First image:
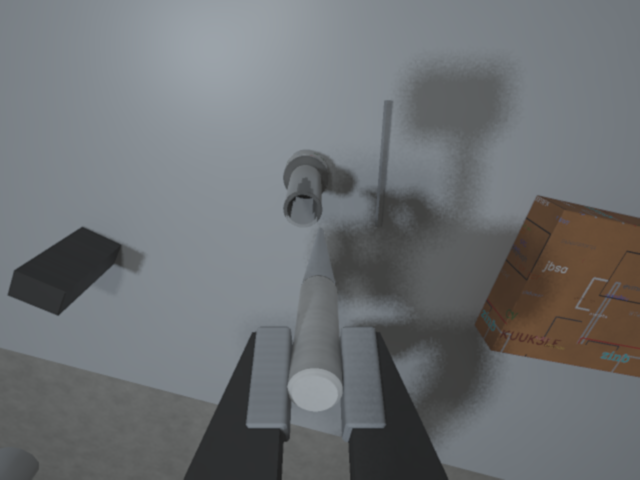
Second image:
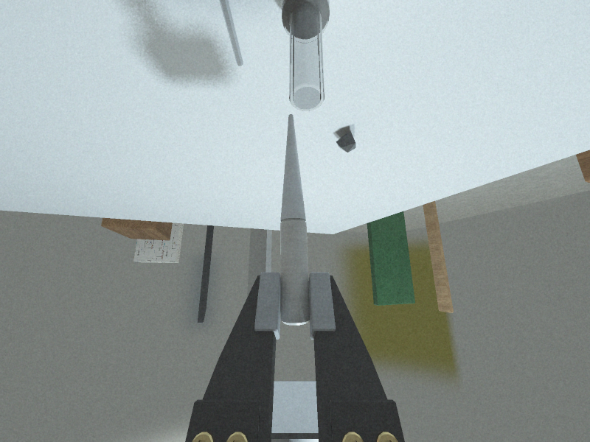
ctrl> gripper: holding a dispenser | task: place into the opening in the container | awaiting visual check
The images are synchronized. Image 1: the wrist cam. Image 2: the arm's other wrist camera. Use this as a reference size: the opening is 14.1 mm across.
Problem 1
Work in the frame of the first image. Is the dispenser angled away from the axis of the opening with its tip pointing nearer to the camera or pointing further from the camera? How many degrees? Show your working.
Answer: Tip at [320, 229]
50 mm back along its center line: [318, 291]
If it were straight, that would be at [322, 295]
The difference has a component of 4.1 px nearer to the camera
At about 2.92 px/mm, that's 4.1 / 2.92 = 1.4 mm
Its rear end leans asin(1.4 / 50) = 2° that way, so its tip points further from the camera
Answer: 2° further

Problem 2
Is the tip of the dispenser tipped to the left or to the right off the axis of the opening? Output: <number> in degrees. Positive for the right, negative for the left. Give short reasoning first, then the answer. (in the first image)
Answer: Tip at [320, 229]
50 mm back along its center line: [318, 291]
If it were straight, that would be at [322, 295]
The difference has a component of 4.3 px to the left
At about 3.42 px/mm, that's 4.3 / 3.42 = 1.3 mm
Its rear end leans asin(1.3 / 50) = 1° that way, so its tip points to the right
Answer: 1

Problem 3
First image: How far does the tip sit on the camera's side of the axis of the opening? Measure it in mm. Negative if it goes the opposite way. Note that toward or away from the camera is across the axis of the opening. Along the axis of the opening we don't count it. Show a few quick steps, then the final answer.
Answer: The first image: tip at [320, 229], opening at [302, 209]
The second image: tip at [290, 115], opening at [306, 98]
Let g be the gap along the axis, d the offset away from the first image's camera, and s the offset to the right in the first image
s ≈ 8.0 mm
In the first image it looks 7.6 mm out along the axis: 0.33 g + 0.94 d - 0.07 s = 7.6
In the second image it looks 6.4 mm out along the axis: 0.72 g - 0.69 d - 0.07 s = 6.4
Solving: g = 13.5 mm, d = 4.0 mm
Answer: -4.0
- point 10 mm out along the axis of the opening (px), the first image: [302, 217]
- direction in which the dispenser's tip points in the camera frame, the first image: [0.02, -0.38, 0.93]
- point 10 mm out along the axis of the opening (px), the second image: [307, 116]
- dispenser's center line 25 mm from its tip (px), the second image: [292, 165]
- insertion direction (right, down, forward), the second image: [0.00, -0.97, 0.24]
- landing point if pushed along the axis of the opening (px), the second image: [291, 91]
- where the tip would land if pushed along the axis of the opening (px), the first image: [320, 218]
